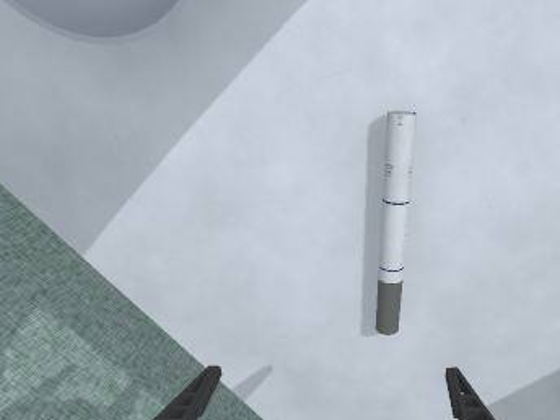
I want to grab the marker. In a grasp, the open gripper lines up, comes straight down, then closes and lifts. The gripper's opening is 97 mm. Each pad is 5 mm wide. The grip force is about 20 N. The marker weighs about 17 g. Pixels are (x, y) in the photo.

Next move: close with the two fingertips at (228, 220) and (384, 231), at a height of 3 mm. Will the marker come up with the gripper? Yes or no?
No
